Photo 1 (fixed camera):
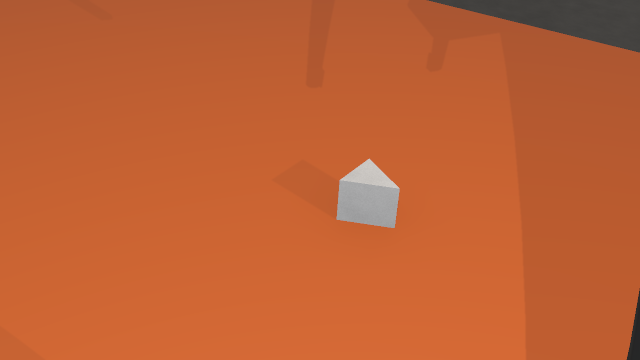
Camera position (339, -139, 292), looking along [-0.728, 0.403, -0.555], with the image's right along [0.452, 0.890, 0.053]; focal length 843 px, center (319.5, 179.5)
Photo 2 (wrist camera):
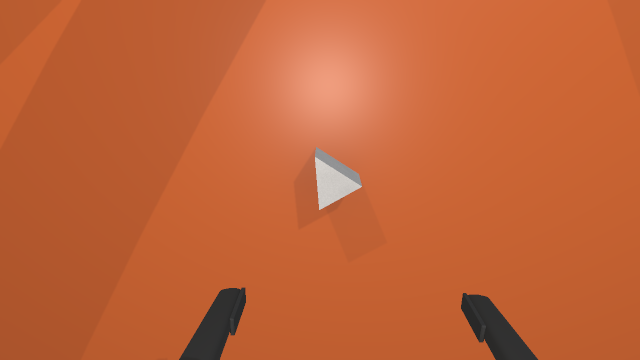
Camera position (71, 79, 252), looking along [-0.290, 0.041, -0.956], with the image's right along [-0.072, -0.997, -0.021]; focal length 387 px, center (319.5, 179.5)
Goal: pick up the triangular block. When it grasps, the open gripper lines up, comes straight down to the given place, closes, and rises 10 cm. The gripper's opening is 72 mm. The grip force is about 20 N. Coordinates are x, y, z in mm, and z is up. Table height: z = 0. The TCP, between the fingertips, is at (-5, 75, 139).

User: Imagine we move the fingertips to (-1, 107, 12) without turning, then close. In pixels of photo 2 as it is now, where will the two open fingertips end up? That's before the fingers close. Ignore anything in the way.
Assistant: (236, 179) and (347, 181)

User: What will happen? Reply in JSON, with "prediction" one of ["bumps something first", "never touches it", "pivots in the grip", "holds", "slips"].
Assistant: {"prediction": "bumps something first"}

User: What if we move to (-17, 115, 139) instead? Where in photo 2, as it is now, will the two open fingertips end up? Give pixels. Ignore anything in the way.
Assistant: (136, 329) and (342, 335)

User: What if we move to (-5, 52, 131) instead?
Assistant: (314, 277) and (519, 282)
